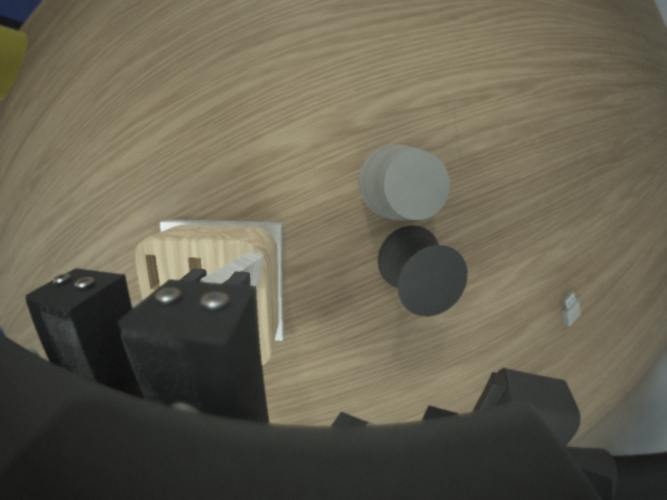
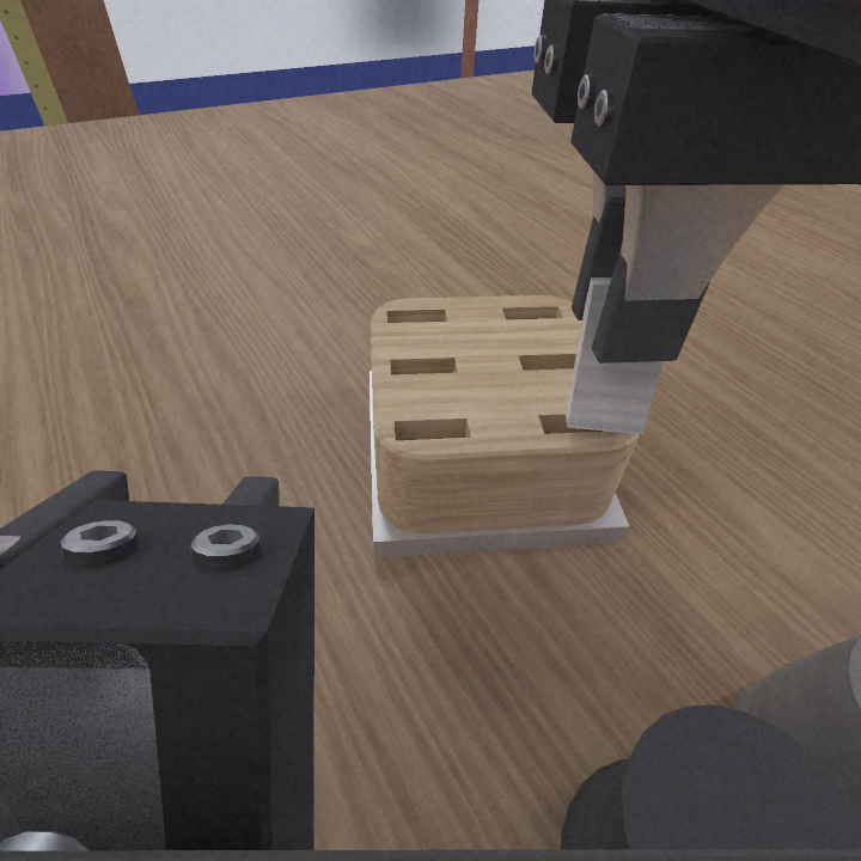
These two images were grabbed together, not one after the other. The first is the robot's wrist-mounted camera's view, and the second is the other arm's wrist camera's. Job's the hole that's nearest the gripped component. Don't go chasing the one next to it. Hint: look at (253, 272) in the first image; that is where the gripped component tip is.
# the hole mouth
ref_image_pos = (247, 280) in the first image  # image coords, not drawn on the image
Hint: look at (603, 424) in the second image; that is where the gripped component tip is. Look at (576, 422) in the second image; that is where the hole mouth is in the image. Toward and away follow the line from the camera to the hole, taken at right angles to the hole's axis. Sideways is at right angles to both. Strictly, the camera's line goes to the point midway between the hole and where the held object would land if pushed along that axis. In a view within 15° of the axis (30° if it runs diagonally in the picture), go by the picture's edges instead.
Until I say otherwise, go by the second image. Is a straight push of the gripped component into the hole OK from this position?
No. Swing the gripped component's back end 5 degrees right and 12 degrees to the near side, pivoting on its tip. Twist it 14 degrees counterclockwise, as seen from its back end. Move the gripped component 6.0 mm left and 0.9 mm to the far side. Then push it straight in.
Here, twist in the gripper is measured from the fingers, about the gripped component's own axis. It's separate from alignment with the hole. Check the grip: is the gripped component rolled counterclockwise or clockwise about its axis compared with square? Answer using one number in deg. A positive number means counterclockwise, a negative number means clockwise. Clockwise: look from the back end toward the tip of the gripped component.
-14
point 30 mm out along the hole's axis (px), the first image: (225, 313)
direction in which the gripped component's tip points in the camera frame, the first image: [0.17, -0.24, 0.95]
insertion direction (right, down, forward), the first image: [-0.05, -0.27, 0.96]
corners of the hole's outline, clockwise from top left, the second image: (538, 415), (607, 412), (616, 430), (544, 434)
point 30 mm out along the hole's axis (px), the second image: (607, 320)
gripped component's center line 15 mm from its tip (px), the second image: (615, 368)
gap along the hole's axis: 2.7 mm
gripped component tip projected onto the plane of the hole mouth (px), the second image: (600, 432)
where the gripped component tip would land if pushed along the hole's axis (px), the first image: (254, 270)
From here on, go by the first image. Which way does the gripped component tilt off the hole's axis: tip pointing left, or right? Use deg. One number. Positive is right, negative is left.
13
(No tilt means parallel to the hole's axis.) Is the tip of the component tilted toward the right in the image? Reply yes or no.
yes
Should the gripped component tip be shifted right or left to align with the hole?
left
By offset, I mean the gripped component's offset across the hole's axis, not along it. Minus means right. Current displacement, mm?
-4.0 mm
